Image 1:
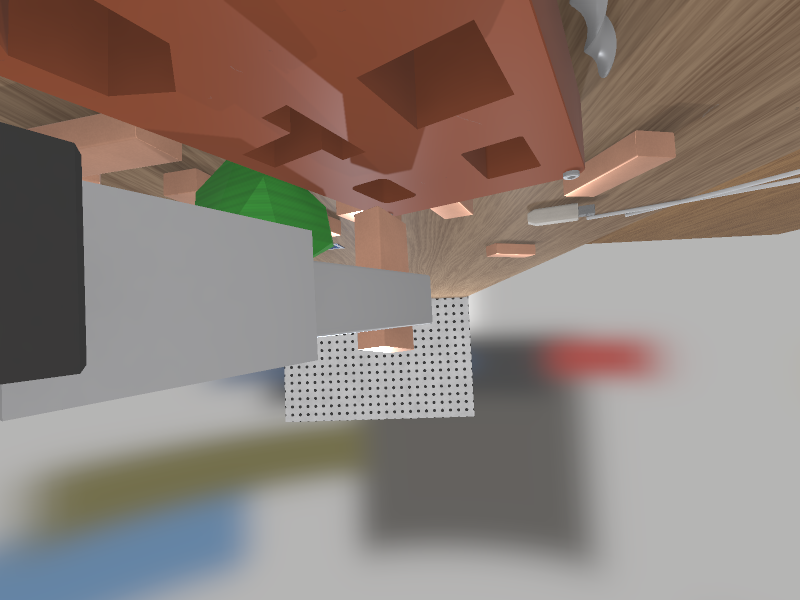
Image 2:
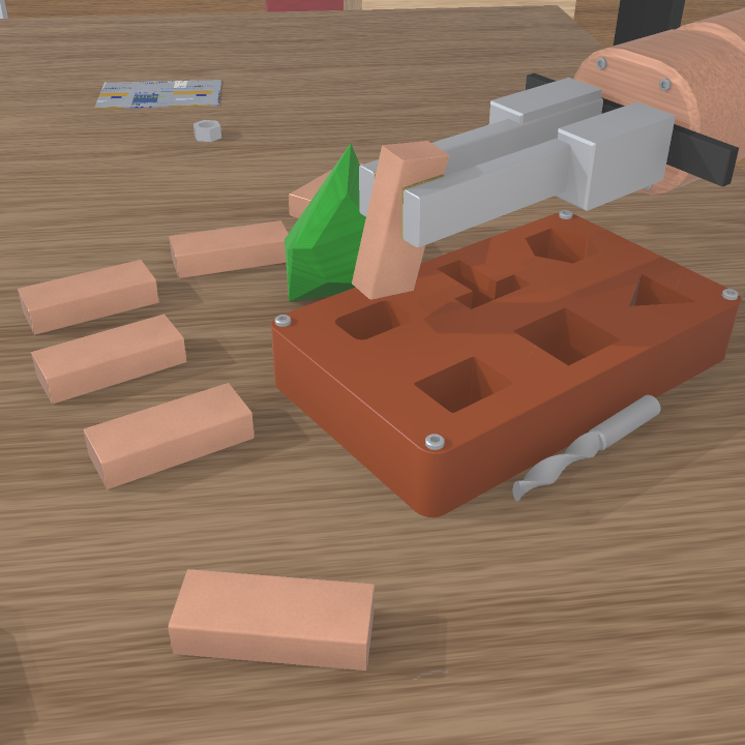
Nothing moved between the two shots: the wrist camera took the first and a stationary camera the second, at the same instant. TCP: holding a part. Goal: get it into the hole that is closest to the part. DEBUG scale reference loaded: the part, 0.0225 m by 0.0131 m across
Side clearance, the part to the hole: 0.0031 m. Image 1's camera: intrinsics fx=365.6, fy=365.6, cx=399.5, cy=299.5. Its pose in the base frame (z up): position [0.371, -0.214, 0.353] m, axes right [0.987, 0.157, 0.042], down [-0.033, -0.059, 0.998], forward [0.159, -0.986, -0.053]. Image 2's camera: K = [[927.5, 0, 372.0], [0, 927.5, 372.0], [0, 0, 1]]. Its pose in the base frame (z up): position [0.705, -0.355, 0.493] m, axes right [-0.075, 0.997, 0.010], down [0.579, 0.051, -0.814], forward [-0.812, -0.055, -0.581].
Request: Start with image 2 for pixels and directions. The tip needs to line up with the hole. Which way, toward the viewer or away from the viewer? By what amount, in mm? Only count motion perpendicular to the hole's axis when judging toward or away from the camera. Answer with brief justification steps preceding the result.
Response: Image 2: tip at x=382, y=286, hole at x=374, y=319
Image 1: tip at x=380, y=219, hole at x=385, y=192
Let g be the gap along the axis, d the offset away from image 2's camera, and s the offset to the right in image 2
s ≈ 3.3 mm
In image 2 it looks 12.9 mm out along the axis: 0.85 g + 0.53 d = 12.9
In image 1 it looks -2.4 mm across the axis (right is positive): -1.0 d + 0.07 s = -2.4
Solving: g = 13.5 mm, d = 2.6 mm
Answer: 2.6 mm toward

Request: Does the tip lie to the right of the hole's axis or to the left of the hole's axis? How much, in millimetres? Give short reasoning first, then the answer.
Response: Tip at x=382, y=286, hole at x=374, y=319
Gap along the axis ≈ 13.6 mm
Pushed straight in, it lands at x=382, y=316
Its miss has a component of 8.2 px to the right
Scale that way ≈ 2.5 px/mm
Offset = 8.2 / 2.5 = 3.3 mm
Answer: 3.3 mm right

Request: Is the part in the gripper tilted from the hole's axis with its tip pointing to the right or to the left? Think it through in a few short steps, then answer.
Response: Tip at x=382, y=286
50 mm back along its center line: x=411, y=169
If it were straight, that would be at x=385, y=166
The difference has a component of 26.4 px to the right
At about 2.76 px/mm, that's 26.4 / 2.76 = 9.6 mm
Its rear end leans asin(9.6 / 50) = 11° that way, so its tip points to the left
Answer: left

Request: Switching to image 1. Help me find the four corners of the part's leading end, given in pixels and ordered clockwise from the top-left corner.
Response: x=353, y=214, x=377, y=205, x=406, y=224, x=383, y=232

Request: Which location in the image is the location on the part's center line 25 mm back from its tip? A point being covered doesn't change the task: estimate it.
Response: x=383, y=273

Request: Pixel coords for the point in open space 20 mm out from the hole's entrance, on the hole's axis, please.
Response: x=387, y=235

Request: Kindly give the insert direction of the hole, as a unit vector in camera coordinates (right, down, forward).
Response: [-0.04, -1.00, 0.05]

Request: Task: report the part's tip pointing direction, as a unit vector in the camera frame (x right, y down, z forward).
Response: [-0.06, -0.97, 0.24]

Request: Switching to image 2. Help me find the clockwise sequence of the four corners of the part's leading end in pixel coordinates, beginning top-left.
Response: x=350, y=283, x=394, y=274, x=414, y=290, x=370, y=300

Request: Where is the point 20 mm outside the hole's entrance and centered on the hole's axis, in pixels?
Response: x=374, y=275

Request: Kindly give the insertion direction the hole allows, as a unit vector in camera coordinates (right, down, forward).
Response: [-0.01, 0.81, 0.58]

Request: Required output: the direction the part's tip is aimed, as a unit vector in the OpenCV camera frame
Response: [-0.20, 0.80, 0.57]

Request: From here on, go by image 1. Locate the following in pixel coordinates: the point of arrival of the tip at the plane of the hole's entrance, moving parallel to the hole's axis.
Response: x=379, y=189

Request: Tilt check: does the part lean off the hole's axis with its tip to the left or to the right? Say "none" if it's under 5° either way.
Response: none
